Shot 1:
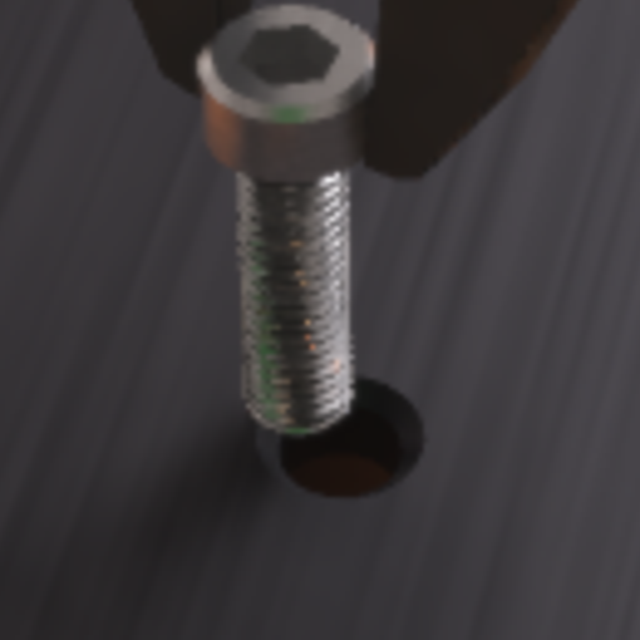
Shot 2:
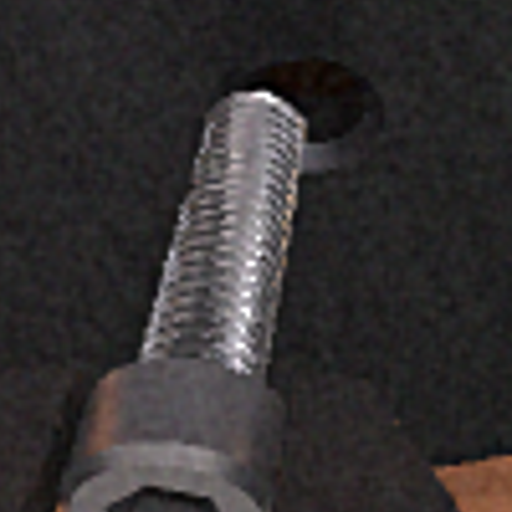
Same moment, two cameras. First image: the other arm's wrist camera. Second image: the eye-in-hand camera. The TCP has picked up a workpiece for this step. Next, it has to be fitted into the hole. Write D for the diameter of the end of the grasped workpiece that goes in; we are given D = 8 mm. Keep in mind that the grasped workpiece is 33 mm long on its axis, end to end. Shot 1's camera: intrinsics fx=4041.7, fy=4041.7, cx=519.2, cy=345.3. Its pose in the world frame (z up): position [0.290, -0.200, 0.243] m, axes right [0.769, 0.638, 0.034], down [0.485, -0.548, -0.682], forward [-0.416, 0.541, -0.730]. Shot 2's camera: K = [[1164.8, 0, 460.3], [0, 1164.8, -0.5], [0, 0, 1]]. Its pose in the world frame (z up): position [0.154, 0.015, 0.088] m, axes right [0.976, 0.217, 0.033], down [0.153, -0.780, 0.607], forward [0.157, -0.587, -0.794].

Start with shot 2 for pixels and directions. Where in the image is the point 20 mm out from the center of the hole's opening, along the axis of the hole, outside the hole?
[285, 322]
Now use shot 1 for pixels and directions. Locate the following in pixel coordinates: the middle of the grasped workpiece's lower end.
[297, 400]
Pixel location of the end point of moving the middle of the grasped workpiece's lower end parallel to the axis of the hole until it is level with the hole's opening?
[298, 414]
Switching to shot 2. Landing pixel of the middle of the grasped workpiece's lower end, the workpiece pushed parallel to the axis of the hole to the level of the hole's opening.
[259, 114]
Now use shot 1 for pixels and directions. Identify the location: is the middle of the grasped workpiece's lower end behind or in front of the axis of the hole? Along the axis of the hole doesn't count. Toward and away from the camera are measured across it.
behind
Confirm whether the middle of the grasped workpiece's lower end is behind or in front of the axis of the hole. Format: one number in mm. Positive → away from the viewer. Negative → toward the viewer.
+2.2
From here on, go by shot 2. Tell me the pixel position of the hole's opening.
[307, 116]
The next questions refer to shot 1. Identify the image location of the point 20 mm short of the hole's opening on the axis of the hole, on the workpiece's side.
[340, 247]
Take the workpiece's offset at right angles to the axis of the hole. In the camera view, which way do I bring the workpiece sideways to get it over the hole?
To the right
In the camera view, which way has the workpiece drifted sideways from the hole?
To the left
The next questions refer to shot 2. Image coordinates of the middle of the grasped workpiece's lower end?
[257, 127]
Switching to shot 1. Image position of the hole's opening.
[340, 436]
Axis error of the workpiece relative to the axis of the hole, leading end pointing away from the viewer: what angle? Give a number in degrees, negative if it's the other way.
-3.3
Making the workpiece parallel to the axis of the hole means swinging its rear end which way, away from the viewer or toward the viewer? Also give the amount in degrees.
toward, 3.3°
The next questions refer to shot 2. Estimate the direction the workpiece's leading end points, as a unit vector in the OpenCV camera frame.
[0.01, -0.57, 0.82]
